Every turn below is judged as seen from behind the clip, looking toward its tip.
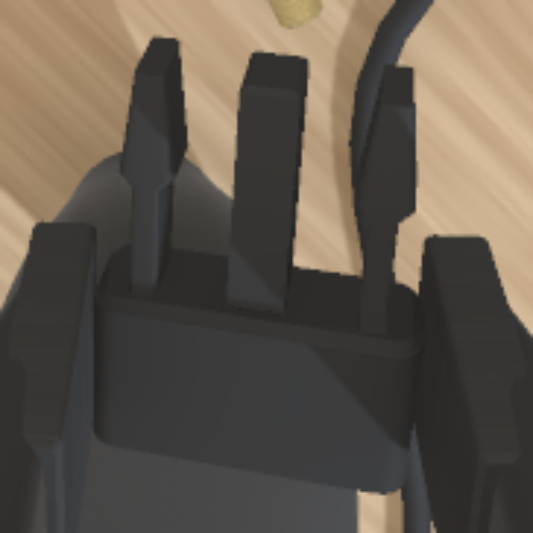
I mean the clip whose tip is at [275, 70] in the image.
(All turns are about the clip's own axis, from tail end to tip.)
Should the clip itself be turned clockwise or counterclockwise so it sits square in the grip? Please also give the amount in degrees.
clockwise, 9°

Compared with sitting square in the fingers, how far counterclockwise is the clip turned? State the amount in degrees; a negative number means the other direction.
9
